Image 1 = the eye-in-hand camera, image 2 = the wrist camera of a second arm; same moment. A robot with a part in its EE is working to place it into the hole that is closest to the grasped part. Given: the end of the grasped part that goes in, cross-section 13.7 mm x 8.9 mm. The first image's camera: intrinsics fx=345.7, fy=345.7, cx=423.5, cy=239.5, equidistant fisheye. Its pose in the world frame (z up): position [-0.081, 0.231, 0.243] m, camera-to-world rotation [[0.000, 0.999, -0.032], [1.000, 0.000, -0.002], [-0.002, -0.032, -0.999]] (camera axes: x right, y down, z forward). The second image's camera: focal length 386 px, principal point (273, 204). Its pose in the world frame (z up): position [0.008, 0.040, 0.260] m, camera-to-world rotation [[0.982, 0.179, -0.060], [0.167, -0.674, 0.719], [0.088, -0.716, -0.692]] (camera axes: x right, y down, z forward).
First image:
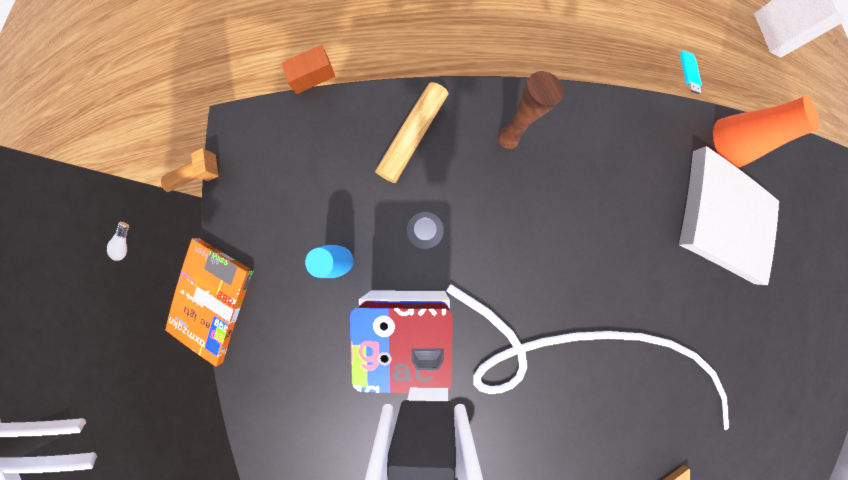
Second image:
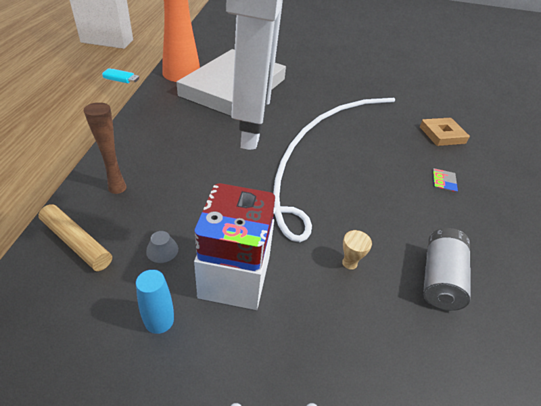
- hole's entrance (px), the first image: (427, 359)
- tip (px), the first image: (428, 398)
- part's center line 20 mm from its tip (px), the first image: (426, 425)
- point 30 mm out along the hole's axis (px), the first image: (428, 380)
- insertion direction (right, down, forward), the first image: [0.00, 0.03, 1.00]
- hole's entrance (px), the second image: (247, 200)
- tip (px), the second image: (250, 142)
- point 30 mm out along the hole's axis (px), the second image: (248, 166)
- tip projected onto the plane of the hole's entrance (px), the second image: (247, 200)
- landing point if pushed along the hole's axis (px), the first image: (427, 359)
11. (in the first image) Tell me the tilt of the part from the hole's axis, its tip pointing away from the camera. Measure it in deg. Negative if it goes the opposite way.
-2
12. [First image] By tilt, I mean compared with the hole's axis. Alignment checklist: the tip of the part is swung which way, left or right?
right
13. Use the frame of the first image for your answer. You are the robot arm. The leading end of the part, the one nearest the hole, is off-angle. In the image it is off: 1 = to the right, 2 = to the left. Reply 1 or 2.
1
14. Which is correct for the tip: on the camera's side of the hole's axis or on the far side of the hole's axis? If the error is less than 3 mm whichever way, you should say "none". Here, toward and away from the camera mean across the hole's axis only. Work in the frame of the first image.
none
